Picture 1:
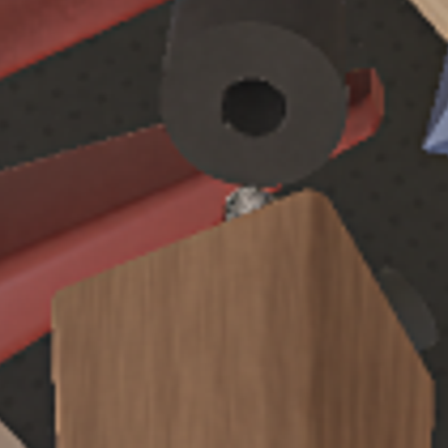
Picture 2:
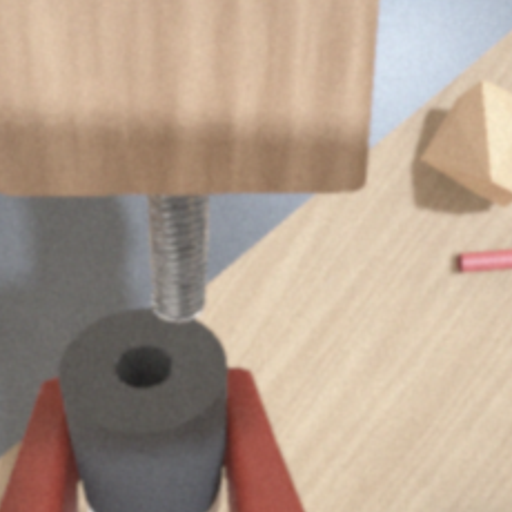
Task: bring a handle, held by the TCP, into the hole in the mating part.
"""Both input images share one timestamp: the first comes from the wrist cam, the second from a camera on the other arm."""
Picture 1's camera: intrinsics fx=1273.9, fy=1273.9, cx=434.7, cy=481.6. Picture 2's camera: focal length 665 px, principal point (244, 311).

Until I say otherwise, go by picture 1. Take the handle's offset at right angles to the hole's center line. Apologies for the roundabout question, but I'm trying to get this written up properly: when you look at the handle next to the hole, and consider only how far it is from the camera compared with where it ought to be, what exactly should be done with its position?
Move it closer to the camera

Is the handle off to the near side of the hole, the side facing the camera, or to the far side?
far

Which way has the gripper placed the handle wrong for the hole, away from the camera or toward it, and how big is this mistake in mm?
Away from the camera, 4.9 mm.

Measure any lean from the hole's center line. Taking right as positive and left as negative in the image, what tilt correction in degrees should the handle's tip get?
2°

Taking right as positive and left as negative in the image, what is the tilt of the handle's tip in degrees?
-2°
